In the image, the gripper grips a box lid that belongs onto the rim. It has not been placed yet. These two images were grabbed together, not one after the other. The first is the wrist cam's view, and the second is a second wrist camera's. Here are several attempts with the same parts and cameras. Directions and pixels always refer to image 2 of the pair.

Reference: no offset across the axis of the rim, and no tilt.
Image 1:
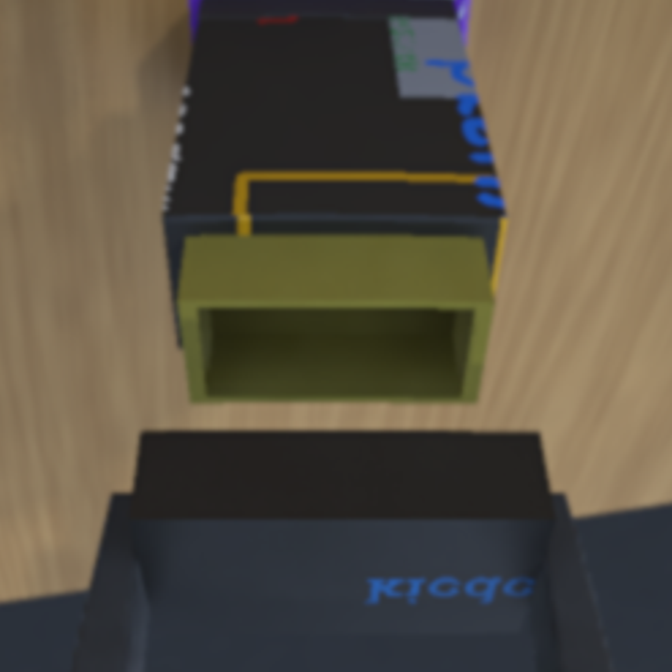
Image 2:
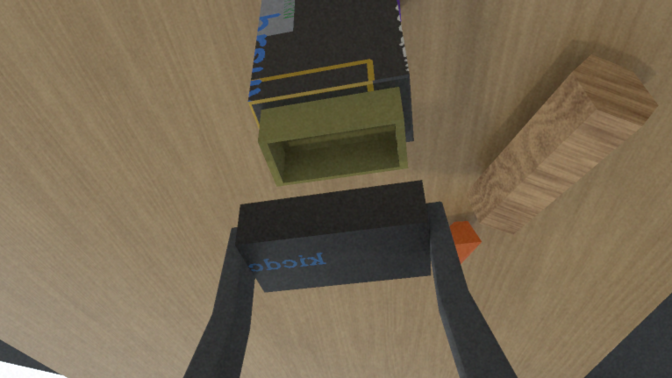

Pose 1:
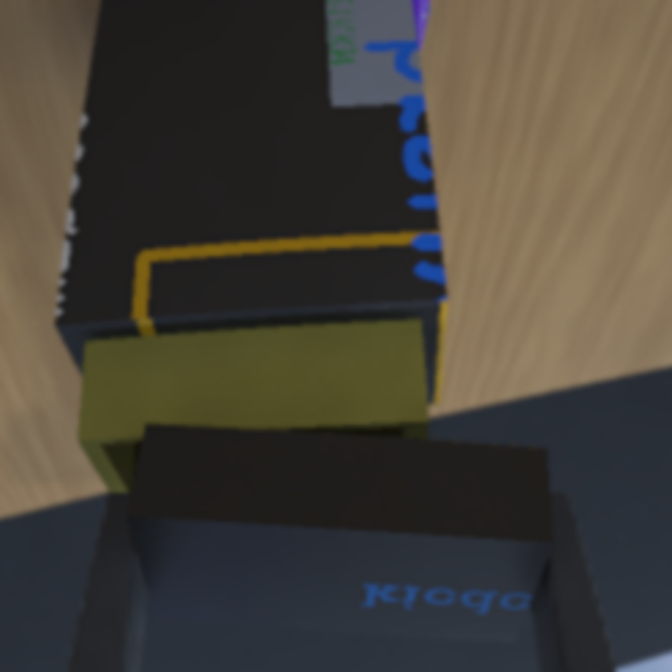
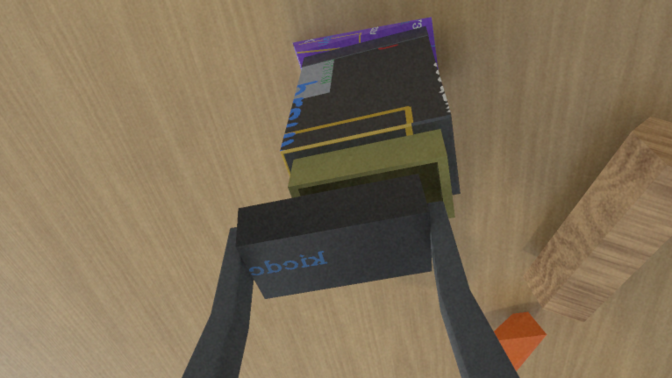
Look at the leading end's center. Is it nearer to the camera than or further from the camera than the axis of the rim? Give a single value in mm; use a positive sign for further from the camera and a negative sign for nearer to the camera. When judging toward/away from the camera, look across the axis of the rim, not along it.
3.2

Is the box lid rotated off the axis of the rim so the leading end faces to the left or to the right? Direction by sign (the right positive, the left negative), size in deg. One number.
-7

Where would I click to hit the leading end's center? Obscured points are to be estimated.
(334, 221)

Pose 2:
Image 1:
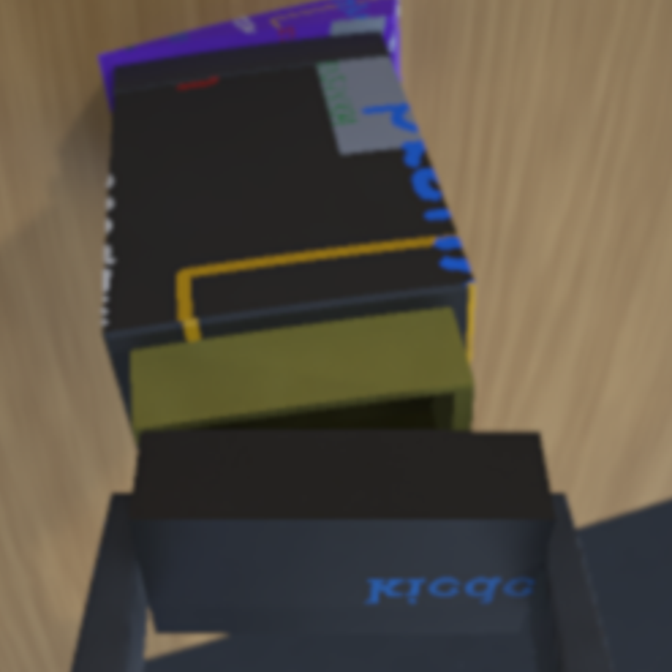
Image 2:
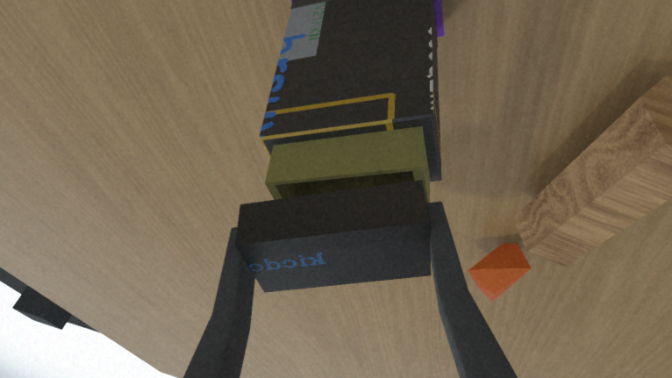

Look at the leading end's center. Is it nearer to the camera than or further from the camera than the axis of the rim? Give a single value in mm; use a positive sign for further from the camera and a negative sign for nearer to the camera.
1.3

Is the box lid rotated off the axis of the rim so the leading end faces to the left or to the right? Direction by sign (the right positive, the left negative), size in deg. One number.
-6

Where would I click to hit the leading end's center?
(336, 220)

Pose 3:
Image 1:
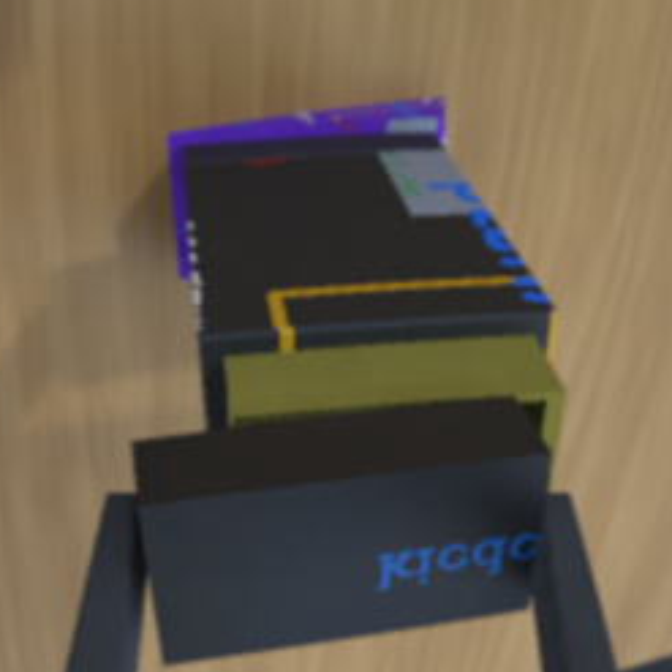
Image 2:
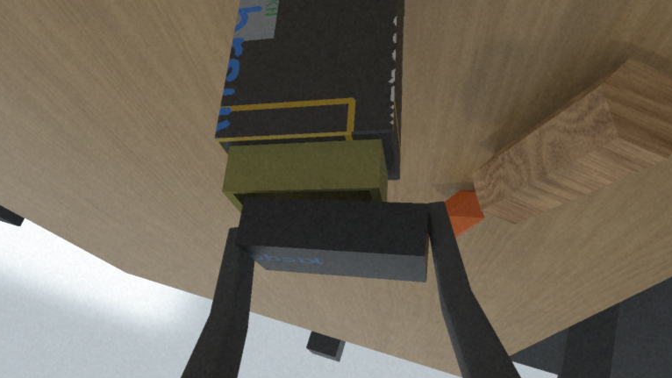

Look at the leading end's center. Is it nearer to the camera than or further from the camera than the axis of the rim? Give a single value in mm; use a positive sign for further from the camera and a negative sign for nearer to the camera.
-2.9

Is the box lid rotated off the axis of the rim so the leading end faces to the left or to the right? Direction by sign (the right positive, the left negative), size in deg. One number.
3

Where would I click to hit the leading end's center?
(340, 217)

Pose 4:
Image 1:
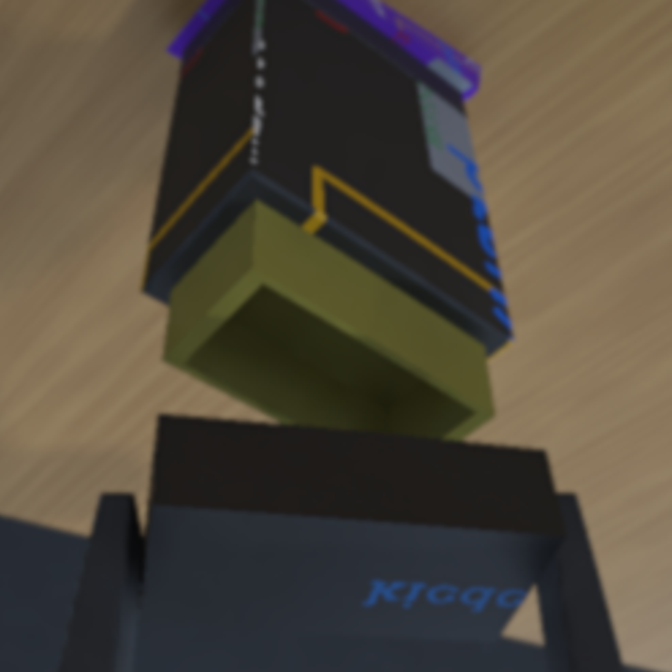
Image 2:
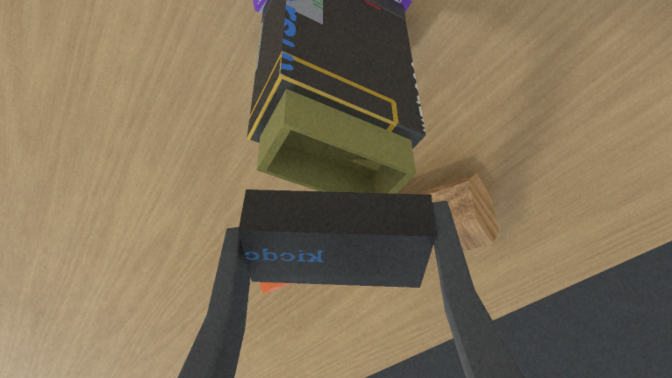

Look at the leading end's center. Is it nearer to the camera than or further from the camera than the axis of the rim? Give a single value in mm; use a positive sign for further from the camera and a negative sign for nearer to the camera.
-0.1

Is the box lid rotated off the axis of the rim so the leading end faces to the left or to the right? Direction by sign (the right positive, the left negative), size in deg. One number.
3

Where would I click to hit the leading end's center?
(337, 220)

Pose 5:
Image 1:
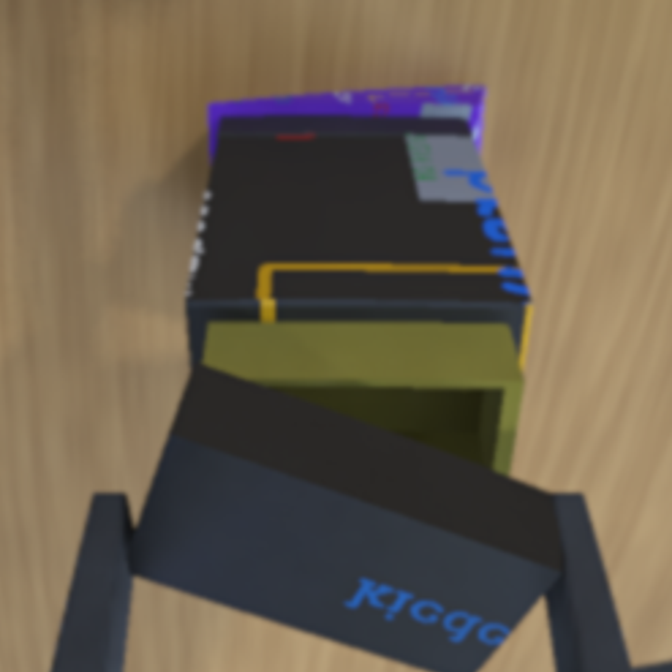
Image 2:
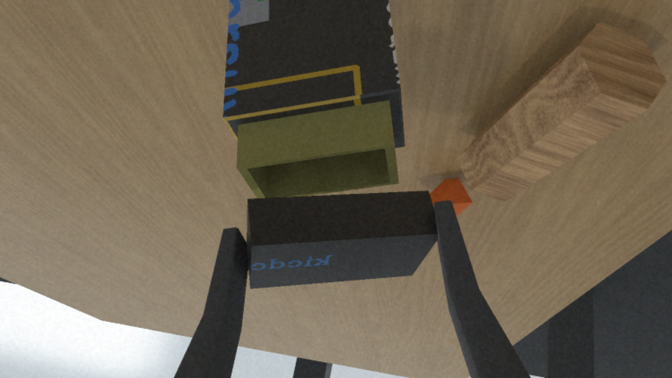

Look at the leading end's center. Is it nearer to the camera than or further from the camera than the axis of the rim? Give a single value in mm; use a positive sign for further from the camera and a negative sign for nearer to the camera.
1.2

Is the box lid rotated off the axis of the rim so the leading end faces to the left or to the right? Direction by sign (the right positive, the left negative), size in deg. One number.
-7

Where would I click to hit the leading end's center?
(333, 219)
